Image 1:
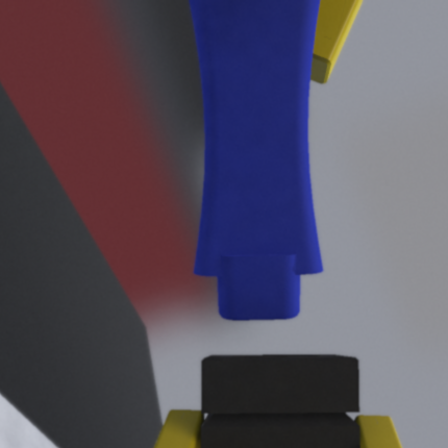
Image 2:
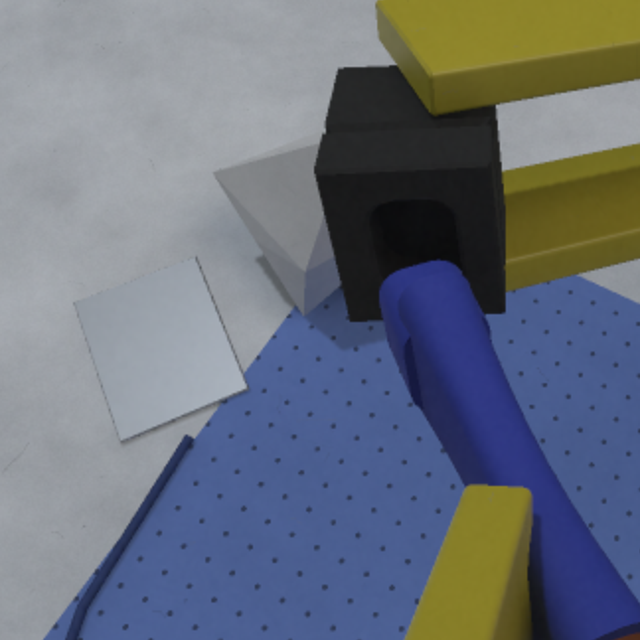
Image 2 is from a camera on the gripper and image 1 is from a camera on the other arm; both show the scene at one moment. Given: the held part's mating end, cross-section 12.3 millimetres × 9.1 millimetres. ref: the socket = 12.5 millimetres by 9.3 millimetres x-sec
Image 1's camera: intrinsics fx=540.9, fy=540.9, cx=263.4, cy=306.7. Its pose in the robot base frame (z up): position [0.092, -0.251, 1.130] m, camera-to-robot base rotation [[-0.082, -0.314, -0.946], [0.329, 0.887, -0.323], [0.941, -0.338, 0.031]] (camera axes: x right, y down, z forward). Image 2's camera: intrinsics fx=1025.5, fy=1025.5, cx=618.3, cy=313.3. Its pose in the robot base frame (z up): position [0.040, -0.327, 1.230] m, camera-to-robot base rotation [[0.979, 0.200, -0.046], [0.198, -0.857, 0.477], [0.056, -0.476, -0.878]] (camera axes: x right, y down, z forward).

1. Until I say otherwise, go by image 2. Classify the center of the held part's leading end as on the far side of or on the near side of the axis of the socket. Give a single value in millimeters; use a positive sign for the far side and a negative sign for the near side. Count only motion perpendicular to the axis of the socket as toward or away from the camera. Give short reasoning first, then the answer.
Image 2: tip at [422, 306], socket at [416, 248]
Image 1: tip at [259, 311], socket at [276, 355]
Let g be the gap along the axis, d the offset away from image 2's camera, and s the offset to the right in image 2
s ≈ 1.3 mm
In image 2 it looks 6.1 mm out along the axis: 0.62 g + 0.78 d - 0.01 s = 6.1
In image 1 it looks 6.7 mm out along the axis: 1.0 g - 0.02 s = 6.7
Solving: g = 6.7 mm, d = 2.5 mm
Answer: +2.5
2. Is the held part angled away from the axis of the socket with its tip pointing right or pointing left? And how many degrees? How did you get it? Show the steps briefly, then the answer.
Tip at [422, 306]
30 mm back along its center line: [523, 513]
If it were straight, that would be at [403, 534]
The difference has a component of 117.8 px right
At about 11.43 px/mm, that's 117.8 / 11.43 = 10.3 mm
Its back end leans asin(10.3 / 30) = 20° that way, so its tip points left
Answer: Left, 20°
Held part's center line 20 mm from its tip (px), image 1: [257, 177]
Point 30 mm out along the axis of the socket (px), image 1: [275, 164]
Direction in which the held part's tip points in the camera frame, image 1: [0.01, 0.96, 0.28]
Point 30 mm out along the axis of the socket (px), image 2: [396, 455]
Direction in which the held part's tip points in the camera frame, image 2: [-0.43, -0.62, 0.66]
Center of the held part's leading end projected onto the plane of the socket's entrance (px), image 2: [426, 266]
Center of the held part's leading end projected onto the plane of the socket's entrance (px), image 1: [259, 355]
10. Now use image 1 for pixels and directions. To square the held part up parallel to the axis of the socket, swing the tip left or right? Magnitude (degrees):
0°
